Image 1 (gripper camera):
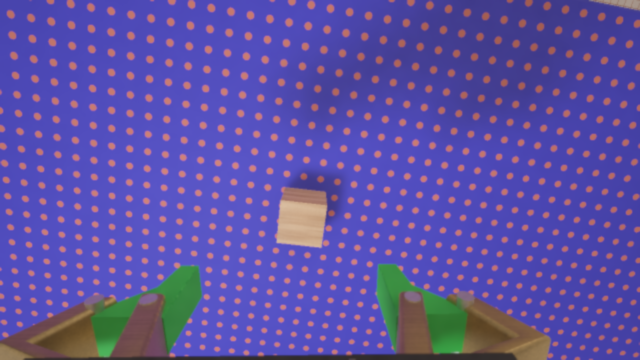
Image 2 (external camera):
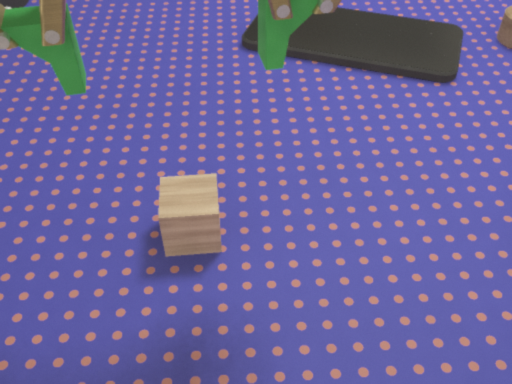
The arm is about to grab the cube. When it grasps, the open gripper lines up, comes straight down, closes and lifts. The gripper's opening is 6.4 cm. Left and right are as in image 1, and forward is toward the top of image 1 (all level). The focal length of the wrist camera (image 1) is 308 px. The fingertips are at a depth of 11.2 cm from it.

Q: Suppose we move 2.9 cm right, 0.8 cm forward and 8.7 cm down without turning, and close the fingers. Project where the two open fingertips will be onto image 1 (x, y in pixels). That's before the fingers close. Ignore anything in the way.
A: [295, 191] and [396, 190]

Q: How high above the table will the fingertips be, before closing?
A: 1.1 cm

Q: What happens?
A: A finger hits the cube on the way in.
